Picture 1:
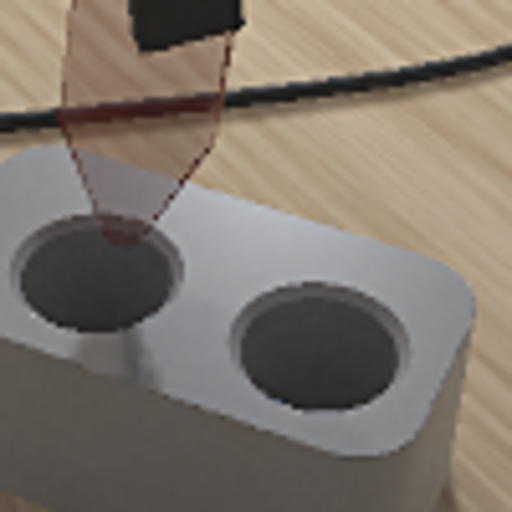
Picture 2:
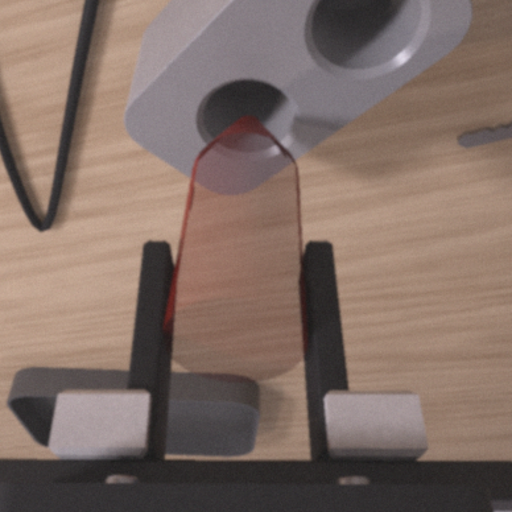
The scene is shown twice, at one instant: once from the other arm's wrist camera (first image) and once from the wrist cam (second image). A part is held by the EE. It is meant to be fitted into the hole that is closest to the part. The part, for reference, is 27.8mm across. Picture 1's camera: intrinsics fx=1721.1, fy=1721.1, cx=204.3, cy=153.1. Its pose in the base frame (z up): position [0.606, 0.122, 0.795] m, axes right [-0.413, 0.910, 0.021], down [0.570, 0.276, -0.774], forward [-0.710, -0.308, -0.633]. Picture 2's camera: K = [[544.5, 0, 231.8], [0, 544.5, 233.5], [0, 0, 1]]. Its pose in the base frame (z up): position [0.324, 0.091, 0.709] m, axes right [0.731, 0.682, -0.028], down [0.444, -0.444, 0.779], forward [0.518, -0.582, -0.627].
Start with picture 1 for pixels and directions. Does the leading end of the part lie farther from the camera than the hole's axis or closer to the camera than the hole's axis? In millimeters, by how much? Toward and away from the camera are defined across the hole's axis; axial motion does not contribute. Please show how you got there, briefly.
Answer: Picture 1: tip at [123, 235], hole at [96, 271]
Picture 2: tip at [248, 125], hole at [248, 122]
Let g be the gap along the axis, d the offset away from picture 1's camera, and s the offset to the right in picture 1
s ≈ 4.9 mm
In picture 1 it looks 6.4 mm out along the axis: 0.73 g + 0.68 d - 0.01 s = 6.4
In picture 2 it looks 0.1 mm across the axis (right is positive): -0.96 d + 0.28 s = 0.1
Solving: g = 7.6 mm, d = 1.3 mm
Final answer: 1.3 mm farther
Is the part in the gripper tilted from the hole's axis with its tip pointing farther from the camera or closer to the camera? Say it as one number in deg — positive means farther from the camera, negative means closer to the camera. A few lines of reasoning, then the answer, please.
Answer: If it were straight, the part would be seen about 48° from end-on
It's seen about 52° from end-on
Its tail end leans 52 - 48 = 4° farther from the camera, so its tip points closer to the camera
Final answer: -4
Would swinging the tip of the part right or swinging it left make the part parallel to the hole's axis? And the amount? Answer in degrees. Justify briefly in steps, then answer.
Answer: Tip at [123, 235]
30 mm back along its center line: [141, 99]
If it were straight, that would be at [121, 105]
The difference has a component of 20.4 px right
At about 5.8 px/mm, that's 20.4 / 5.8 = 3.5 mm
Its tail end leans asin(3.5 / 30) = 7° that way, so its tip points left
Final answer: 7 deg right
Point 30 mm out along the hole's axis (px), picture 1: [93, 145]
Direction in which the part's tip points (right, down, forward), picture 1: [-0.13, 0.81, 0.57]
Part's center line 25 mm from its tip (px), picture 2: [245, 178]
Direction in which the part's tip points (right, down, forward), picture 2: [0.06, -0.69, 0.72]
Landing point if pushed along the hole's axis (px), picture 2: [248, 109]
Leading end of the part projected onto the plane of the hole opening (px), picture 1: [123, 265]
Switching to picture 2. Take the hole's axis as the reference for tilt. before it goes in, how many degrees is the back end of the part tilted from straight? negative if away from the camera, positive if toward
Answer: +7°
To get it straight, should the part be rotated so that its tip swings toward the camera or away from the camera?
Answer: Toward the camera
